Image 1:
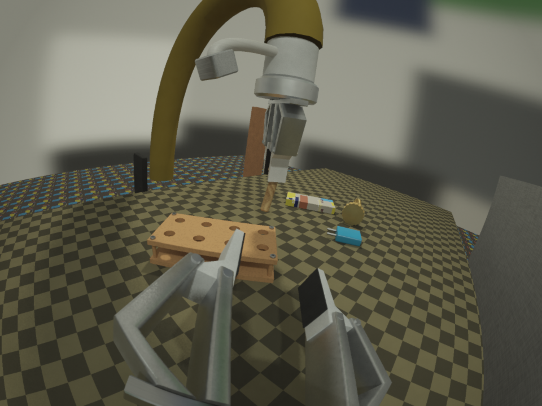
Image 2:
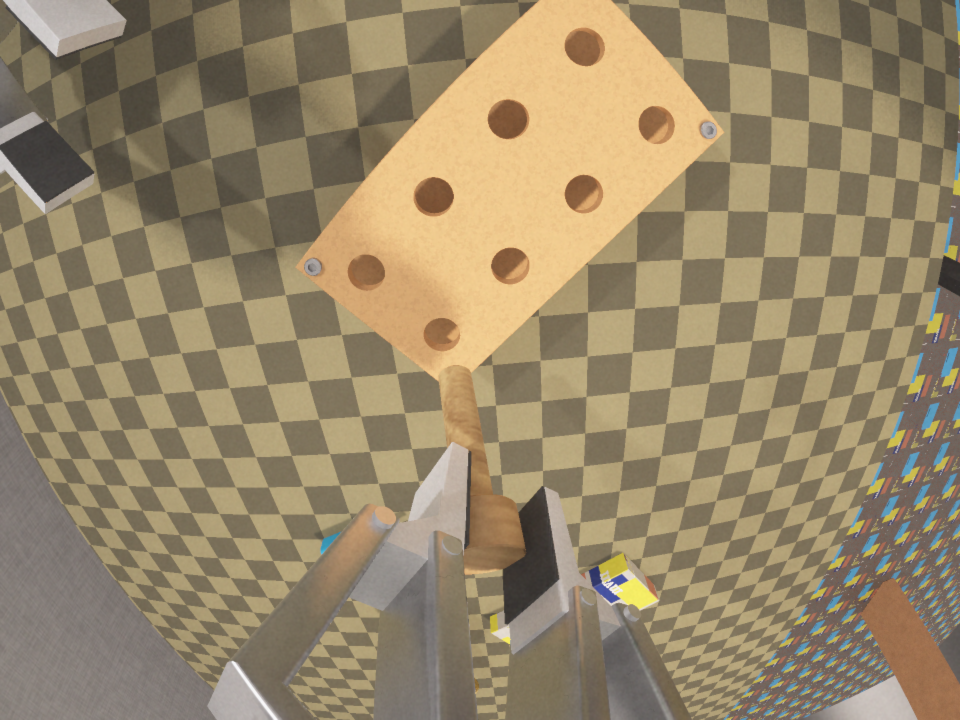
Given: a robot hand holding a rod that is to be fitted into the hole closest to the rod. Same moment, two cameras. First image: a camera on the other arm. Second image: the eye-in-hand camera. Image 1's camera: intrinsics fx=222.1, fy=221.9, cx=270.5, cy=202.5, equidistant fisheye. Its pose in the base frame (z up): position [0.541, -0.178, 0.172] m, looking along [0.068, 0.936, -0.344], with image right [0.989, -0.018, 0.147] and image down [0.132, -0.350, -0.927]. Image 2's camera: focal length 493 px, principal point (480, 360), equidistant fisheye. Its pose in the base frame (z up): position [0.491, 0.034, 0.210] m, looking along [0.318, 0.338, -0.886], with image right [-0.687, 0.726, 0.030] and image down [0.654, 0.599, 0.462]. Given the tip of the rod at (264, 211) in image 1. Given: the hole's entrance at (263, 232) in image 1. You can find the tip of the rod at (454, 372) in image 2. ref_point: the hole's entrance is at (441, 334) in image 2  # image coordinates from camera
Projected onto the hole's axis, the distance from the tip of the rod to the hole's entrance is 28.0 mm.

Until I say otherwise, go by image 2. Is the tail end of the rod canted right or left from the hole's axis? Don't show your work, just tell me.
Right
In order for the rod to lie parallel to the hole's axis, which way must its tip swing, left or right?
Right
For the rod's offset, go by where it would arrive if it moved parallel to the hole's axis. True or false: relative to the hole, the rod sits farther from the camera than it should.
True
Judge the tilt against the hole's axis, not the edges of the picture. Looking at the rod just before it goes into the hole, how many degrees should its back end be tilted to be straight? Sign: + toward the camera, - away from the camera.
+20°
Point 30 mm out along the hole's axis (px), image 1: (266, 211)
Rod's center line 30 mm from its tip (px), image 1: (271, 189)
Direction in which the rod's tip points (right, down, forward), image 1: [-0.30, 0.95, 0.00]
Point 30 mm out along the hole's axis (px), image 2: (438, 371)
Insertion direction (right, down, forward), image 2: [-0.03, -0.46, 0.89]
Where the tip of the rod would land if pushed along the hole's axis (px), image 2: (455, 338)
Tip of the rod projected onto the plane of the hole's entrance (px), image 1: (261, 230)
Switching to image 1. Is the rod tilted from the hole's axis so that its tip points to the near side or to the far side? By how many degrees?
Near side, 20 deg
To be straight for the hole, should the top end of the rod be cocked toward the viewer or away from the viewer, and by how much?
Toward the viewer, 20°
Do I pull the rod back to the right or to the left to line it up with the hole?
right
